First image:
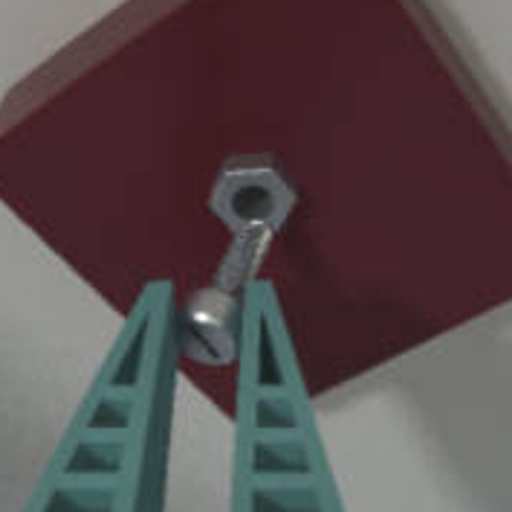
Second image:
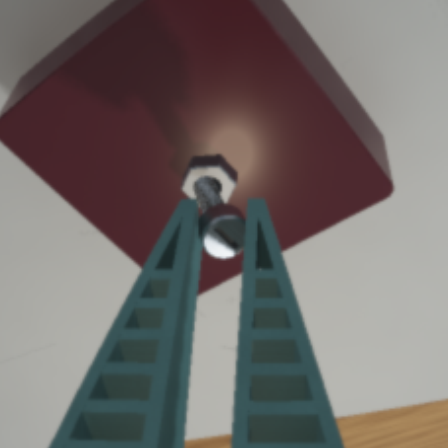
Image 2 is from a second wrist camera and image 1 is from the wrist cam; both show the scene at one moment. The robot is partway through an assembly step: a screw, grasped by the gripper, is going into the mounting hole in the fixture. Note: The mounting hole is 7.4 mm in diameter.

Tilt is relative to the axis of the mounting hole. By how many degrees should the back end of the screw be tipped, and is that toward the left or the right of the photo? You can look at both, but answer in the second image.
15.2°, toward the left.
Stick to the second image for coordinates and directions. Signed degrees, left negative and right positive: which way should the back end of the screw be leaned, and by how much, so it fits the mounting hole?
-15.2°
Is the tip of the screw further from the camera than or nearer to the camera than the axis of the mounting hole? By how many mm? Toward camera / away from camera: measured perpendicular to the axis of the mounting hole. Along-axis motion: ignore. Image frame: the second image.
nearer, 3 mm
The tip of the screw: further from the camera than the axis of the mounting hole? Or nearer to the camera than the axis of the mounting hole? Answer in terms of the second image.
nearer
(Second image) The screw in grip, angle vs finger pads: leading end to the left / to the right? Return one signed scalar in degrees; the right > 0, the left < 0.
-16.9
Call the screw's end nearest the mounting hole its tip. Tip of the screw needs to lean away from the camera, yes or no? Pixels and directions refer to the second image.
No
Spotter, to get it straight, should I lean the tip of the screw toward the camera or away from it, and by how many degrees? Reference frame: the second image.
Toward the camera, 10.8°
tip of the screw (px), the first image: [256, 232]
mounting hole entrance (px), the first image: [253, 203]
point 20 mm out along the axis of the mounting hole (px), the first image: [248, 275]
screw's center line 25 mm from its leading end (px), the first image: [205, 339]
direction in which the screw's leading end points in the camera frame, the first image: [0.28, -0.78, 0.55]
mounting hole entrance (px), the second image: [208, 187]
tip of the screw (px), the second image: [203, 185]
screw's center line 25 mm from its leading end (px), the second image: [225, 236]
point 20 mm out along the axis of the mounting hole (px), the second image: [201, 237]
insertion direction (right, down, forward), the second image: [-0.01, -0.73, 0.68]
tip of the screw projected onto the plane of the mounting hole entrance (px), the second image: [205, 177]
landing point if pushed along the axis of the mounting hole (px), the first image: [257, 219]
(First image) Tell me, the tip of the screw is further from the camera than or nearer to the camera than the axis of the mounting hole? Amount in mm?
further, 3 mm
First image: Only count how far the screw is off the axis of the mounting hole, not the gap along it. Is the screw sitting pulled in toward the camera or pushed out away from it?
Pushed out away from the camera, 3 mm.
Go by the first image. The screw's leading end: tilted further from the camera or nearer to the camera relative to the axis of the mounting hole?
nearer
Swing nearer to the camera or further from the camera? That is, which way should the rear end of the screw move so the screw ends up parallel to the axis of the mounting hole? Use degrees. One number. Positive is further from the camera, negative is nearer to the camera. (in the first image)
-9.2
